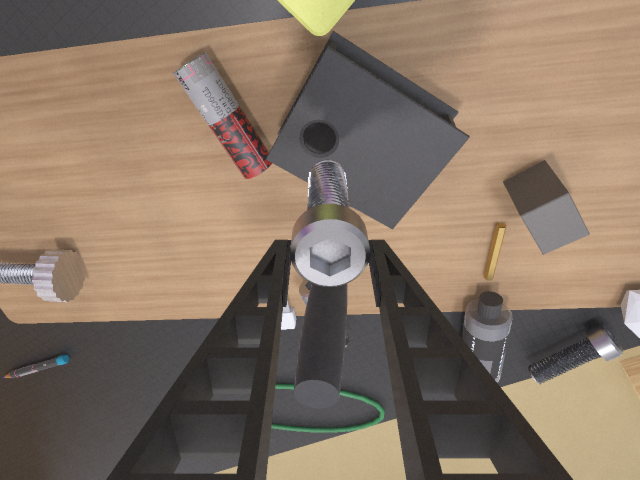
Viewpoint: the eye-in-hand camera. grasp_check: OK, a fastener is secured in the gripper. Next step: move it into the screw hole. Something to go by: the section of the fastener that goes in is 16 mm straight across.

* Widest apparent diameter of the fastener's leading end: 34 px
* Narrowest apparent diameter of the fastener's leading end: 31 px
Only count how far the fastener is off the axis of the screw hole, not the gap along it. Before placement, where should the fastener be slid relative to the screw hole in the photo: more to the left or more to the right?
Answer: It should be slid more to the left.
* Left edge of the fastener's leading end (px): (310, 173)
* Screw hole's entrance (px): (319, 139)
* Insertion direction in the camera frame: [0.10, -0.57, 0.81]
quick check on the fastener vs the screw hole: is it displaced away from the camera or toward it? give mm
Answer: toward the camera, 3.1 mm
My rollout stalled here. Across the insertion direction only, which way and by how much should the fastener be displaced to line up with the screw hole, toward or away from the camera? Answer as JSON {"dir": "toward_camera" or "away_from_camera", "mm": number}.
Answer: {"dir": "away_from_camera", "mm": 3.1}
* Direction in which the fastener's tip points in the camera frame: [0.00, -0.51, 0.86]
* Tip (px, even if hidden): (327, 176)
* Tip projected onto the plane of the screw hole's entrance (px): (334, 136)
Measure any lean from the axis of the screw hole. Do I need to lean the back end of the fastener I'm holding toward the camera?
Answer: No.
